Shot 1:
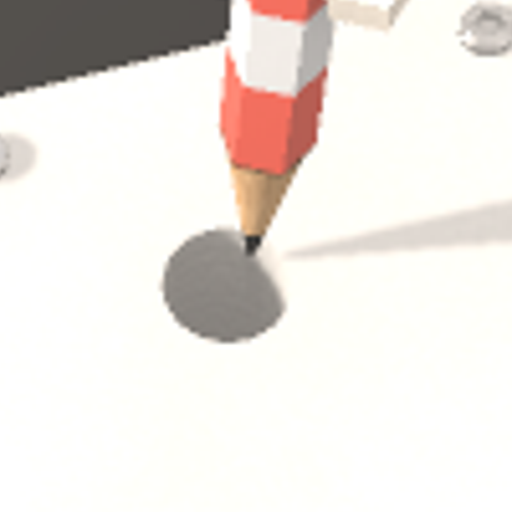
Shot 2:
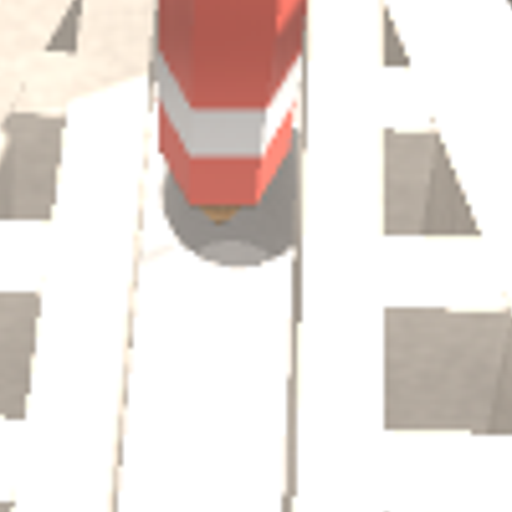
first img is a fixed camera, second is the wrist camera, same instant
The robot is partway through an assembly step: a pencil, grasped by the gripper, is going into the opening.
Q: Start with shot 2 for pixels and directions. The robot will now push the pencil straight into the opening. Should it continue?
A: Not yet. Shift the pencil 1.2 mm right and 2.4 mm up in the image. Then guide it straight in.
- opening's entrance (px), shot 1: (226, 285)
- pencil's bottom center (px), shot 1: (251, 251)
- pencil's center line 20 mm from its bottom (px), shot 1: (270, 107)
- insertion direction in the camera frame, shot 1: [0.03, 0.34, 0.94]
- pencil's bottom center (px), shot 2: (219, 219)
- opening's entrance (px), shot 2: (240, 185)
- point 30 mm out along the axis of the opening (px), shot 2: (254, 40)
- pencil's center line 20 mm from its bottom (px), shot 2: (225, 131)
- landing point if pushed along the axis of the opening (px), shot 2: (218, 225)
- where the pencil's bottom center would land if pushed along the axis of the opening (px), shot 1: (250, 261)
